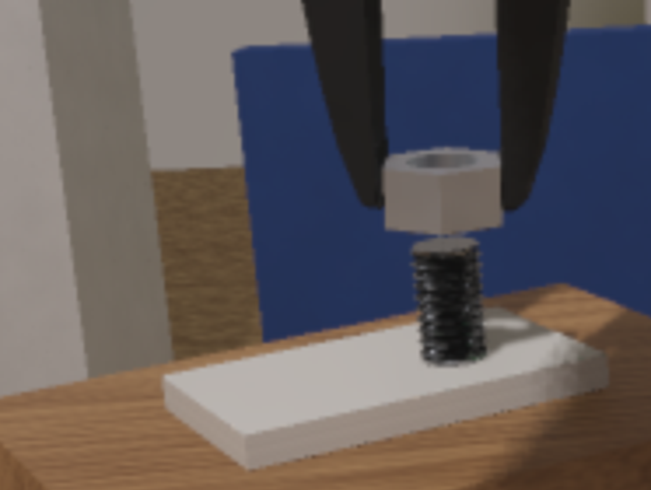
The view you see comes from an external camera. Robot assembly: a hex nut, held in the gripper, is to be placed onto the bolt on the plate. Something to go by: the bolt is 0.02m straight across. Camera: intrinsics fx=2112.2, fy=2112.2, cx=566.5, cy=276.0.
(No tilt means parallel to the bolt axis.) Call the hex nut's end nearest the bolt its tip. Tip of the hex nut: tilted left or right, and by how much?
Left by 3°
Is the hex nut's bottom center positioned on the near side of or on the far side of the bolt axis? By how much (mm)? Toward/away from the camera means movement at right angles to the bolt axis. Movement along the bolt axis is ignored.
Can't tell exactly from this view: somewhere between 10.0 mm to the near side and 8.0 mm to the far side. I'd look again from closer, or from another side.
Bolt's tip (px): (444, 244)
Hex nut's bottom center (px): (445, 220)
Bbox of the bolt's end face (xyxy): [412, 236, 476, 252]
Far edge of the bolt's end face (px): (444, 237)
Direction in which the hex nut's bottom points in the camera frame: [0.02, 0.97, 0.26]
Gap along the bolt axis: 7.0 mm
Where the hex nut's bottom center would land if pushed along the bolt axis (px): (447, 244)
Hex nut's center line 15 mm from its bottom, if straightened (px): (441, 167)
